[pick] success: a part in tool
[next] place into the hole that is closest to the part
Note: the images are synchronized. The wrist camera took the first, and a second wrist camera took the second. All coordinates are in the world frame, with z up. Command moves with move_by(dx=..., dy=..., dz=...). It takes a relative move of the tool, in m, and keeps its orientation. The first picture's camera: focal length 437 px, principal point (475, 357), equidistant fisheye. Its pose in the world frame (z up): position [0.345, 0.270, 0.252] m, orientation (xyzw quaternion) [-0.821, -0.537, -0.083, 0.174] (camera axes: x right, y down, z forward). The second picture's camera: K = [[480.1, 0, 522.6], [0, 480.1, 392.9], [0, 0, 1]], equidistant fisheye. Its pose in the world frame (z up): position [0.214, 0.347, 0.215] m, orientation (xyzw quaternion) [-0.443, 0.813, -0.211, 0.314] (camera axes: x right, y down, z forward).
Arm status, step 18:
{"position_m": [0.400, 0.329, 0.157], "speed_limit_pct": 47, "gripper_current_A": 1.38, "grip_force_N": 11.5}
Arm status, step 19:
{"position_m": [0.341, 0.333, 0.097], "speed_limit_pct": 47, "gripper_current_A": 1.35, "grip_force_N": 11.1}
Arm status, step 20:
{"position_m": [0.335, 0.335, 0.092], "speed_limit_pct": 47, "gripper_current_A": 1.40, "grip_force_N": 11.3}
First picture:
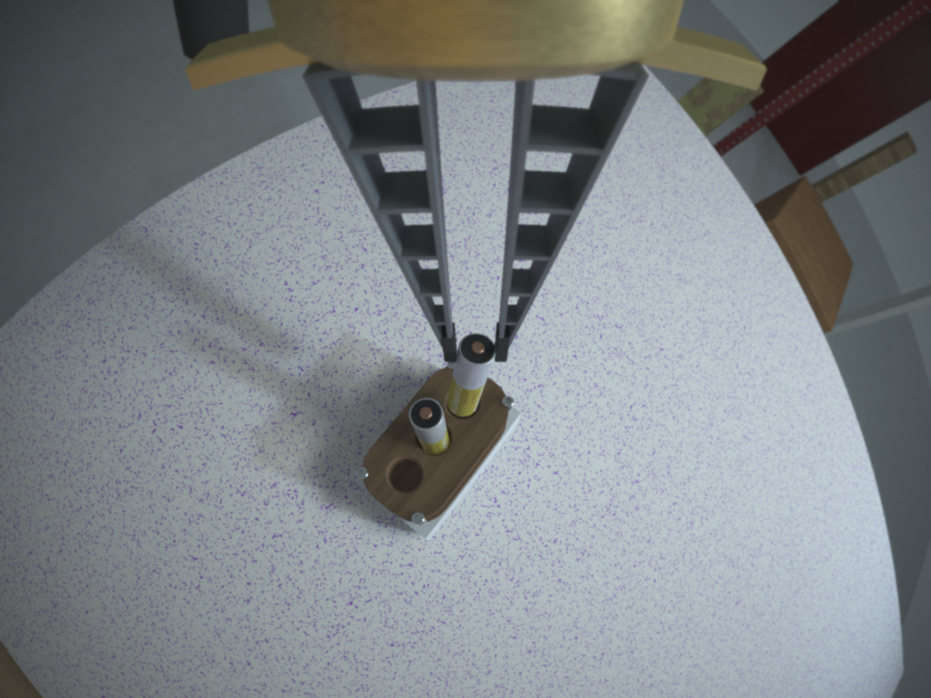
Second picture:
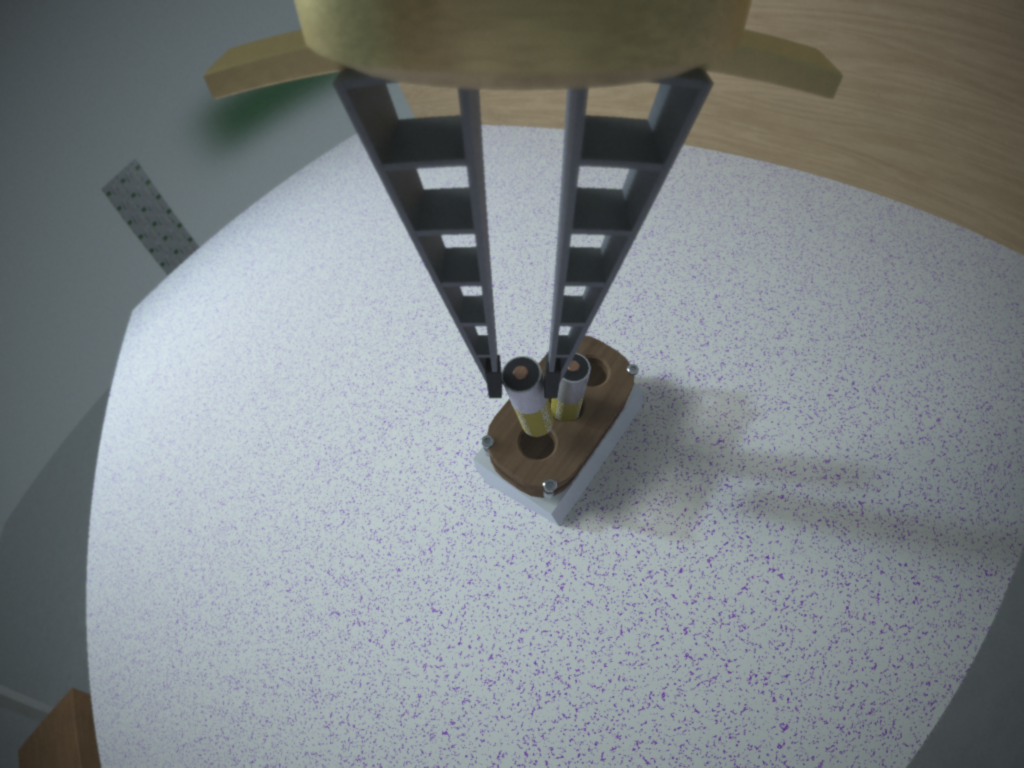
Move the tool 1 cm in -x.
move_by(dx=-0.010, dy=0.000, dz=0.000)
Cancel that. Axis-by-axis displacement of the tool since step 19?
[-0.006, 0.002, -0.005]
